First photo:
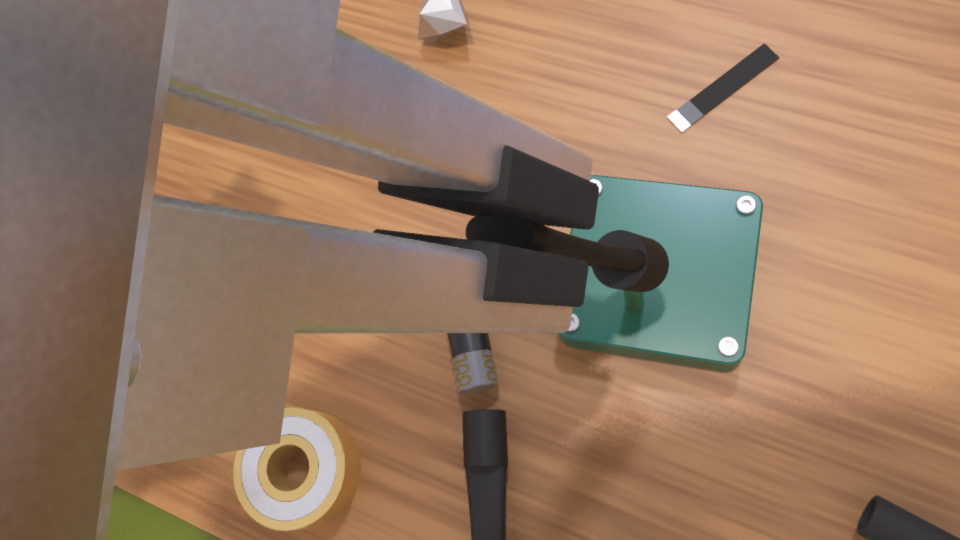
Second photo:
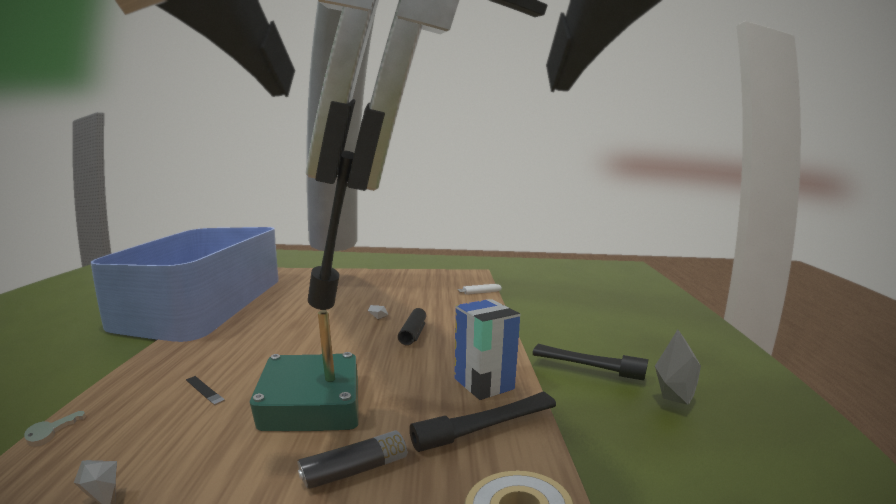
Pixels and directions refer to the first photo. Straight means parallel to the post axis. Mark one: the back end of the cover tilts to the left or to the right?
left

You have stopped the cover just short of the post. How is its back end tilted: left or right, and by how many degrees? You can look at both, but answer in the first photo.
Left, 18°

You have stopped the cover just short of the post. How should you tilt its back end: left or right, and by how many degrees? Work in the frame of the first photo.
Right, 18°

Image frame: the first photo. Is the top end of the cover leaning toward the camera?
Yes

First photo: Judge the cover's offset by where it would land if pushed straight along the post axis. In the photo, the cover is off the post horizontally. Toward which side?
The right side

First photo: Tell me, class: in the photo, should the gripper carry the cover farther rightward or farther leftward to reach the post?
It should carry it farther leftward.
